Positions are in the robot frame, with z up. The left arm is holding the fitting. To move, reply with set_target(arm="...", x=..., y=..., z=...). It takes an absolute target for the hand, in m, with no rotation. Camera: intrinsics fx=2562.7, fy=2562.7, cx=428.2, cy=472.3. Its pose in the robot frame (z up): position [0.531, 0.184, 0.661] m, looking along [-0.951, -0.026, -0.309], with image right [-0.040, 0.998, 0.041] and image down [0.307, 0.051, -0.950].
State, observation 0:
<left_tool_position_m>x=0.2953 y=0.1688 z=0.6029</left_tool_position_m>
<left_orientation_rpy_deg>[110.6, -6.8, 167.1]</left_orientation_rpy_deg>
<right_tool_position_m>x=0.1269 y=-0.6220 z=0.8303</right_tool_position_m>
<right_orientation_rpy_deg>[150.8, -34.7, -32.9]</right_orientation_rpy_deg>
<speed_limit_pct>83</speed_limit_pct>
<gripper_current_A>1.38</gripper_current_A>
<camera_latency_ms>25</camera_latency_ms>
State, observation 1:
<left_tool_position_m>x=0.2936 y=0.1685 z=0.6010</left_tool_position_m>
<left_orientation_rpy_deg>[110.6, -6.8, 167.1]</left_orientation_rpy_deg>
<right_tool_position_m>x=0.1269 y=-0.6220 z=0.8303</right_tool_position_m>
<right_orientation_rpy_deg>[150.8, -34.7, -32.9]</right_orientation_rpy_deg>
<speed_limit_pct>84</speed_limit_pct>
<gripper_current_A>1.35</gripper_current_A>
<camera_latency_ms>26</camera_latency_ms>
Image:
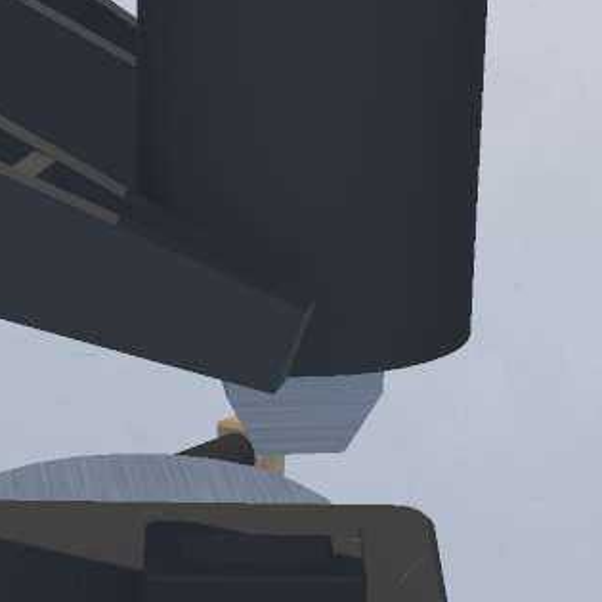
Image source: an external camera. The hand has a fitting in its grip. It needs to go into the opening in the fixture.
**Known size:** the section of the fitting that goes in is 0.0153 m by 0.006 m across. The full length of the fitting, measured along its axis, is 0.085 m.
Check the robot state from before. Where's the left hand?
x=0.2936 y=0.1685 z=0.6010

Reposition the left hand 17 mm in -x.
set_target(arm="left", x=0.2766, y=0.1685, z=0.6010)

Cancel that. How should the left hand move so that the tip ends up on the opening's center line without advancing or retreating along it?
set_target(arm="left", x=0.2928, y=0.1642, z=0.6012)
